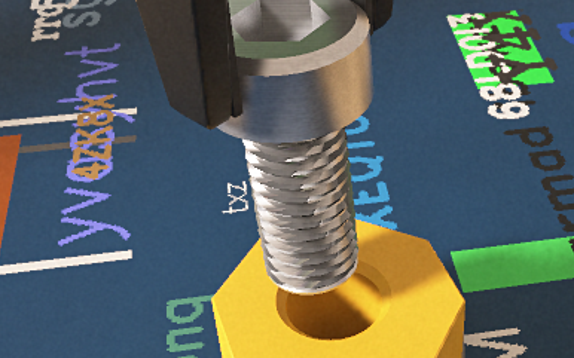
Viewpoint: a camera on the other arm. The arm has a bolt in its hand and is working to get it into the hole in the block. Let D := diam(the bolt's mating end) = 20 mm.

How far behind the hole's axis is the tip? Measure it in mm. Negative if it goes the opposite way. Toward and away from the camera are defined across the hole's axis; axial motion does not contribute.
1.1

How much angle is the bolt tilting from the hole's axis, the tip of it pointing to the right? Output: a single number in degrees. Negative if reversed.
2

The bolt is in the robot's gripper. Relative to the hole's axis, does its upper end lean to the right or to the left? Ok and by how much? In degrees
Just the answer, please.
left, 2 degrees

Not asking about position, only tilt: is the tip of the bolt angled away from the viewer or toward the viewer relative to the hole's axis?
toward

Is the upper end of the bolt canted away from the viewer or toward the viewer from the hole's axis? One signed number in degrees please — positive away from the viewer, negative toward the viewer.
2

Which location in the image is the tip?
(313, 264)

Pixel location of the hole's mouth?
(333, 296)

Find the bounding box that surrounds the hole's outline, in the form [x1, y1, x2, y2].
[284, 263, 381, 333]

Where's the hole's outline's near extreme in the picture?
(336, 333)

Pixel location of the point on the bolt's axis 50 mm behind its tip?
(283, 56)

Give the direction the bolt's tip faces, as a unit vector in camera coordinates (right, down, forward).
[0.02, 0.77, 0.64]

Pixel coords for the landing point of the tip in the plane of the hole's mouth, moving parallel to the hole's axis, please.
(315, 294)

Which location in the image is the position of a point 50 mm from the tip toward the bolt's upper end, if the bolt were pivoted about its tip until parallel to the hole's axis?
(296, 61)

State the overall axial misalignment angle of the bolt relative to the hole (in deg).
3 degrees
